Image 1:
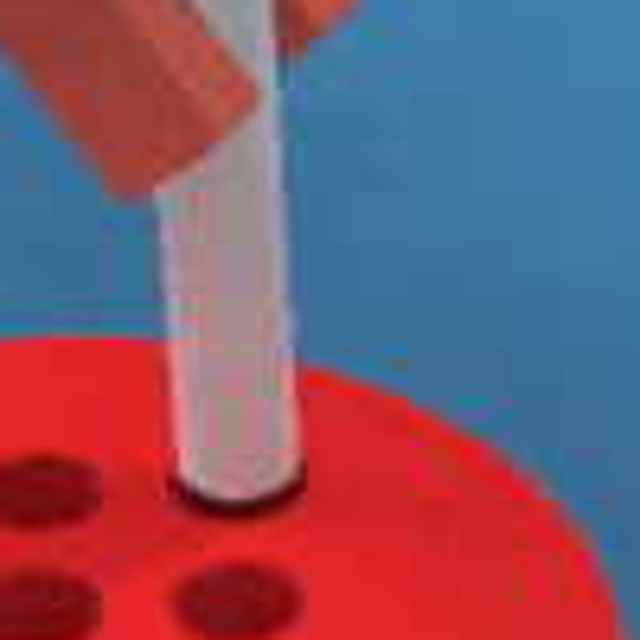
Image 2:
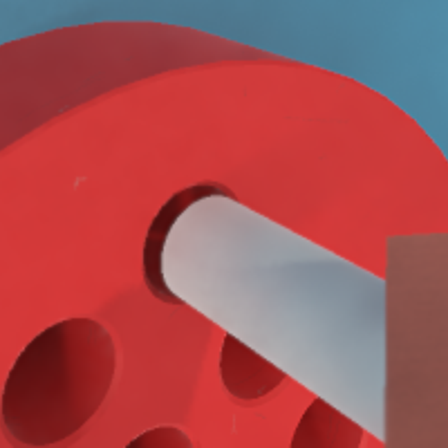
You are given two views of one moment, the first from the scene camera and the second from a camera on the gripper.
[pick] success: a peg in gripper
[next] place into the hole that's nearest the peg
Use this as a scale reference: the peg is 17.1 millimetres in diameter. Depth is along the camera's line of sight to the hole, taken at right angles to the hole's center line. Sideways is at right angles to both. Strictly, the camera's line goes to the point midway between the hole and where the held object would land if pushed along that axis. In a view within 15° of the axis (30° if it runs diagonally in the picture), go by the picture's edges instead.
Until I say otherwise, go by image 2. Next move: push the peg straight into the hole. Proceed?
Yes. It's lined up and straight, so push it straight in.
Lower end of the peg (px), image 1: (239, 473)
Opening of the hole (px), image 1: (237, 479)
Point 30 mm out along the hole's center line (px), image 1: (225, 299)
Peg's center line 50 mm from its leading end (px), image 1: (218, 165)
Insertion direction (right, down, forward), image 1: [0.02, 0.68, 0.73]
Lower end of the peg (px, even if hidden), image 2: (200, 243)
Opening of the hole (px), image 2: (194, 241)
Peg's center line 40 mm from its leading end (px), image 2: (344, 332)
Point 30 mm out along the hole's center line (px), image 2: (296, 304)
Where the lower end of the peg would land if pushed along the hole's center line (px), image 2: (196, 241)
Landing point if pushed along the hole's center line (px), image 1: (240, 481)
